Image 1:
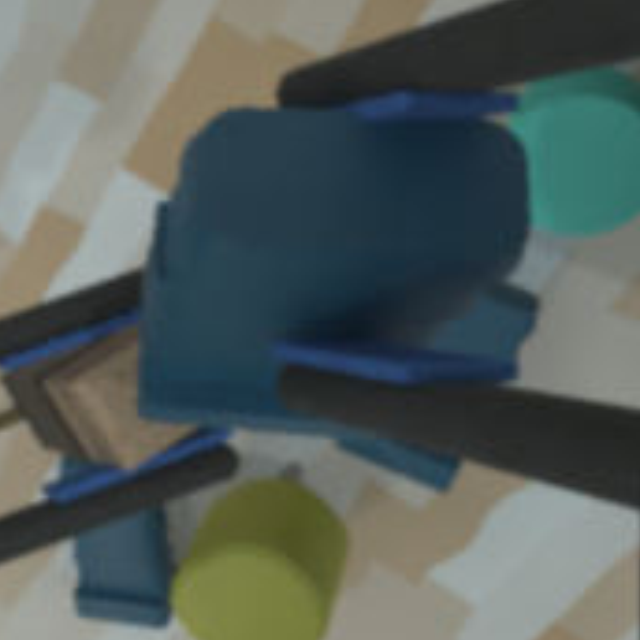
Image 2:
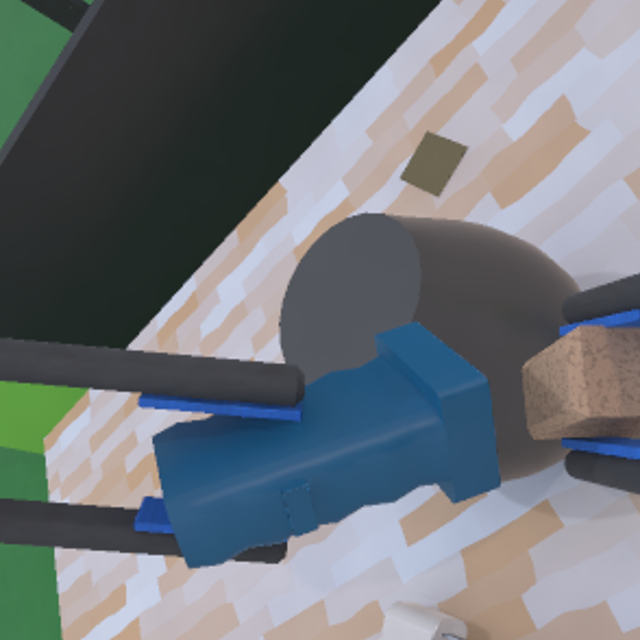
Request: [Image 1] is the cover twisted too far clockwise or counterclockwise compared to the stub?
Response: clockwise
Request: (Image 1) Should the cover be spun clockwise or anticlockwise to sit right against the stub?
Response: anticlockwise
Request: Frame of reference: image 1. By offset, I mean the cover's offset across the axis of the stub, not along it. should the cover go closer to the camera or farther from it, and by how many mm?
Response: closer to the camera, 9 mm
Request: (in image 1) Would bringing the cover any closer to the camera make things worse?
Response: No
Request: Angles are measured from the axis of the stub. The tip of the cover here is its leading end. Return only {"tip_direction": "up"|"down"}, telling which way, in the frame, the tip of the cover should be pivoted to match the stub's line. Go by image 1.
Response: {"tip_direction": "up"}
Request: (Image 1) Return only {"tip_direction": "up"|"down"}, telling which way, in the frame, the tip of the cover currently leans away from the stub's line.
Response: {"tip_direction": "down"}
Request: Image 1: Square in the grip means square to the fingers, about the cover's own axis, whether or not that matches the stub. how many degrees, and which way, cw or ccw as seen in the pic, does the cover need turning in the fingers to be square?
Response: 4.8° ccw
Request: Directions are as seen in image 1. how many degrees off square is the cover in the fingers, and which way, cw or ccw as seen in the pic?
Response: 4.8° cw
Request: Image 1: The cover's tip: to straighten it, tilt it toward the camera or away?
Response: Toward, by 9.2°.
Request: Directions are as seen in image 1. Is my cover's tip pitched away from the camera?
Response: Yes.
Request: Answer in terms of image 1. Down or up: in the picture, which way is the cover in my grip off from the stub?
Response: up
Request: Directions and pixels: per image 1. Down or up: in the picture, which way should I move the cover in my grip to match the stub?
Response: down
